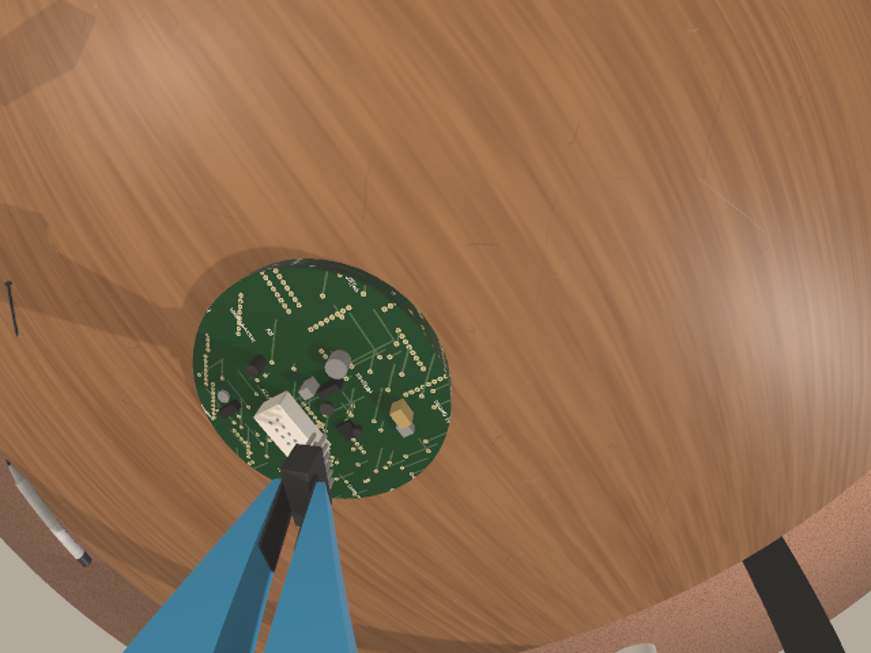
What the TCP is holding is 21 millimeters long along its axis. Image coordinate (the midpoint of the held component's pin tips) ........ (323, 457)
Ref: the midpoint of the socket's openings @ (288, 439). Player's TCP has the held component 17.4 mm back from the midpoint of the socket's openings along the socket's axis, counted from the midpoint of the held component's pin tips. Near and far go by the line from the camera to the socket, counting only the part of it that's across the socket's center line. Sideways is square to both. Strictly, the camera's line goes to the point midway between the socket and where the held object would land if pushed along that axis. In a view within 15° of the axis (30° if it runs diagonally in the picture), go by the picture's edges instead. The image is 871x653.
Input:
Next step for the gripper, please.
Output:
Tilt the held component's tail end 5° right, pivoting on its leading end. Twist it 30° counterclockwise, as seen from its tail end. Move the held component 13 mm left and 17 mm to the far side. Then slide it straight in.
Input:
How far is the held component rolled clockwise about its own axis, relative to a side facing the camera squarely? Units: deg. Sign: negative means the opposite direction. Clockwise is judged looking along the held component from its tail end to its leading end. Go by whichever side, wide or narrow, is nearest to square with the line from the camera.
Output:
-29
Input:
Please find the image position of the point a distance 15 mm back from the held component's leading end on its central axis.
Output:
(307, 488)
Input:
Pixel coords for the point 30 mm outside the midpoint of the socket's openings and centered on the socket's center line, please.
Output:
(259, 496)
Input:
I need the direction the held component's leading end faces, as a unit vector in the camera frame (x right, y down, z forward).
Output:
[0.10, -0.36, 0.93]
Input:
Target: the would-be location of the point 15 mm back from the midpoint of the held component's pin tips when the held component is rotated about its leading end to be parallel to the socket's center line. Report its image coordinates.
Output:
(310, 490)
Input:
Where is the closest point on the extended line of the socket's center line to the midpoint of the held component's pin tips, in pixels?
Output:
(272, 470)
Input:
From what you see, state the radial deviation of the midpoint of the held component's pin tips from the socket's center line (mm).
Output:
22 mm
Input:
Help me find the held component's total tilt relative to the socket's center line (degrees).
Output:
5°
